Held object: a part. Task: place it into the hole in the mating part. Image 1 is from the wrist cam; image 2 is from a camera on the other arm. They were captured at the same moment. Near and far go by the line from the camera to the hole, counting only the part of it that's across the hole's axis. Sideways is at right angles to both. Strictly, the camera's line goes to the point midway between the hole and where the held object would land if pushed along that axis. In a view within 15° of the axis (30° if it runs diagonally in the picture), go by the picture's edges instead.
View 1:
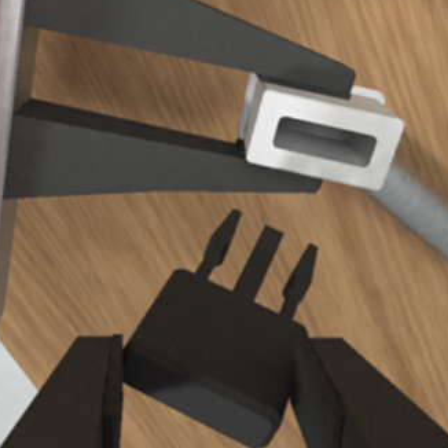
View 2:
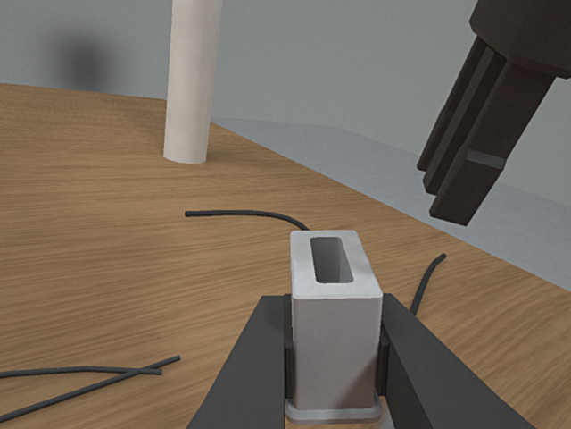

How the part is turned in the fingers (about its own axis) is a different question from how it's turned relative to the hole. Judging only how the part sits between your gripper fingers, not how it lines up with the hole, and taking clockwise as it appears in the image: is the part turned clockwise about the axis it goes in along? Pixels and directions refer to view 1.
Yes
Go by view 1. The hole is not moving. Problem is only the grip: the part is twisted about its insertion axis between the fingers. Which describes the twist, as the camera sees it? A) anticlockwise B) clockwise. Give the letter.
B
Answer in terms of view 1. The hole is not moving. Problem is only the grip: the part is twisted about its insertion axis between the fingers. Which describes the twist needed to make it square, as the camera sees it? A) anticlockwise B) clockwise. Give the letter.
A
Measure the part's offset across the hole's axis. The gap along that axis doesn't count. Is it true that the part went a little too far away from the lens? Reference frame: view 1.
Yes
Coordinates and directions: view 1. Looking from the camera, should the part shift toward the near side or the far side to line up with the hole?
Near side
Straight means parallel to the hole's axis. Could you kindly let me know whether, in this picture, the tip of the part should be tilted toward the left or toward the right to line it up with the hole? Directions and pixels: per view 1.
The tip should be tilted toward the left.
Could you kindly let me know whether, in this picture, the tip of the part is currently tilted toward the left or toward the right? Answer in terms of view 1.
The tip is tilted toward the right.
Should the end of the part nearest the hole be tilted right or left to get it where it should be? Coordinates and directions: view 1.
left
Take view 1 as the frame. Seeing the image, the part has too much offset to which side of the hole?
The left
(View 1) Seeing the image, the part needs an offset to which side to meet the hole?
The right
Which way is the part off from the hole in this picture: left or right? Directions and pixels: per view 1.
left
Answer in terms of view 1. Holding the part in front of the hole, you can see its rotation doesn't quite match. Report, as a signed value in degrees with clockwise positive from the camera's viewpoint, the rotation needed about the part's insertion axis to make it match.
-7 degrees
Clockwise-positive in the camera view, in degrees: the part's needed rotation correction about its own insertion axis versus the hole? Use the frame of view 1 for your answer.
-7°
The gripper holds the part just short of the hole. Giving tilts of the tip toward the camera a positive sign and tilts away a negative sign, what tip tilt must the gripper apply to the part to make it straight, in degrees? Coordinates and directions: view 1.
-4°
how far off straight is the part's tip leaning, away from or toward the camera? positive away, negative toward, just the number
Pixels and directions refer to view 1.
-4°
